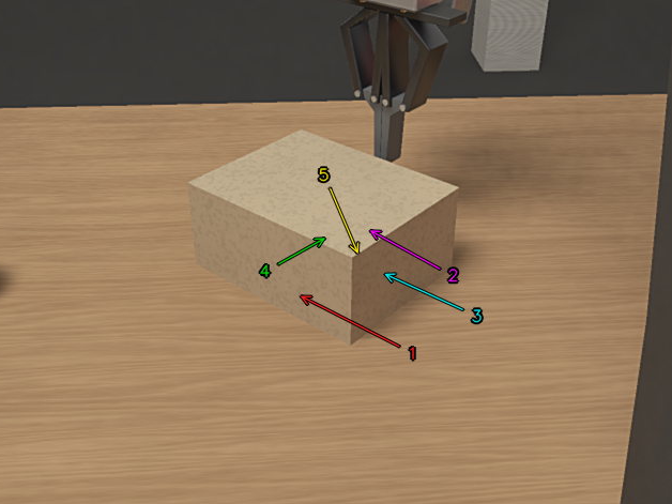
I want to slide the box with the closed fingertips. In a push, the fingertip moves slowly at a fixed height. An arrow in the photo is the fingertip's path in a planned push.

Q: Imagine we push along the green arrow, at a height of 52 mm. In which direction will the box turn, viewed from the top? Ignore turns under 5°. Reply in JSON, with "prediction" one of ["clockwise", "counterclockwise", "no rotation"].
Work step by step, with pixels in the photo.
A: The push goes from (278, 264) to (324, 238).
In the photo, it goes mostly right.
The center of mass is at (323, 226). Projected to the push's height, it's at (323, 203).
The push's line passes below the center of mass.
Pushing right, below the center of mass, turns it counterclockwise.
Answer: {"prediction": "counterclockwise"}
